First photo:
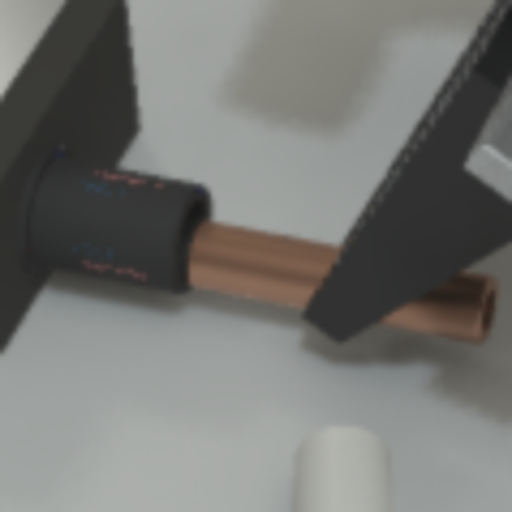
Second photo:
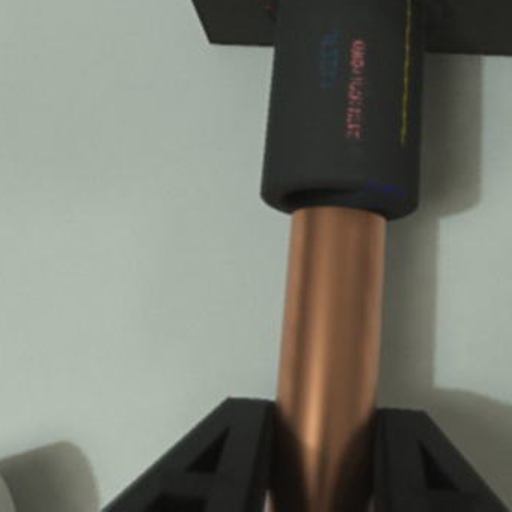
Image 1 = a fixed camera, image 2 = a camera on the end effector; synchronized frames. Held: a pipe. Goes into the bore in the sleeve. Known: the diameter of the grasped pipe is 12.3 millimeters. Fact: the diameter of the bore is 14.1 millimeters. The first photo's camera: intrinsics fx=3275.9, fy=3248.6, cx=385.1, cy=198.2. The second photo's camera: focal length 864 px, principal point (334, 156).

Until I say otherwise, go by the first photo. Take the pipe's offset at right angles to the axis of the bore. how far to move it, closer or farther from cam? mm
closer, 2 mm
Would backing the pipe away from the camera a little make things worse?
Yes
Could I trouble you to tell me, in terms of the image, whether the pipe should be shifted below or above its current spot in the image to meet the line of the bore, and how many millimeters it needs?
Above, 2 mm
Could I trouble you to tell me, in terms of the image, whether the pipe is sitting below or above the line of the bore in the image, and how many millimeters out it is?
Below, 2 mm
